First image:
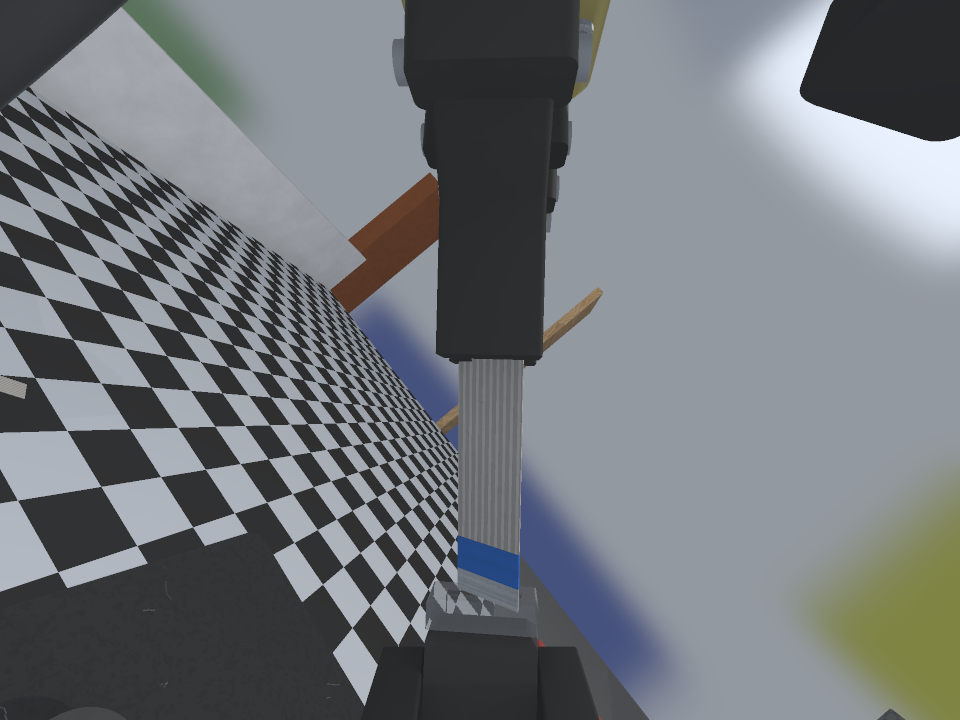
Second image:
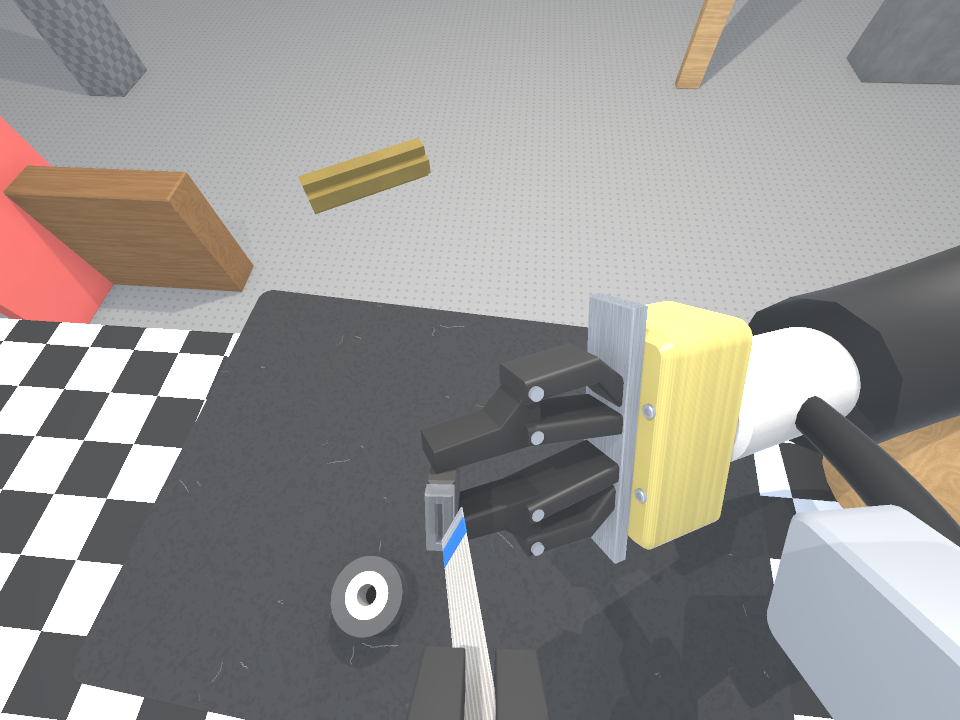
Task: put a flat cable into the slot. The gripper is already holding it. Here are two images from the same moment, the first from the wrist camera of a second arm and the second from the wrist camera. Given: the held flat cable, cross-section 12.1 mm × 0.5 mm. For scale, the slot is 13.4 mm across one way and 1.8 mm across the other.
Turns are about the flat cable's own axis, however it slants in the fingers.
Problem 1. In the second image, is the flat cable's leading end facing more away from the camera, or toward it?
away
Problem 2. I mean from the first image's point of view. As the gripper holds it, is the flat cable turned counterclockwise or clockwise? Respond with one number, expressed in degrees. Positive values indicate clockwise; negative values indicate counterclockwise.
27.1
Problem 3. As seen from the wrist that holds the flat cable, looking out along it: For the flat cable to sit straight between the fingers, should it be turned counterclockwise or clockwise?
counterclockwise
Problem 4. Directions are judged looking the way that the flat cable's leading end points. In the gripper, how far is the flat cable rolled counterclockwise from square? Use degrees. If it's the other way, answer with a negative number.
-27.1
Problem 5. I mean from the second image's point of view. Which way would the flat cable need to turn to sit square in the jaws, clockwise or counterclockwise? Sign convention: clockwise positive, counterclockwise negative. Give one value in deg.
-27.1
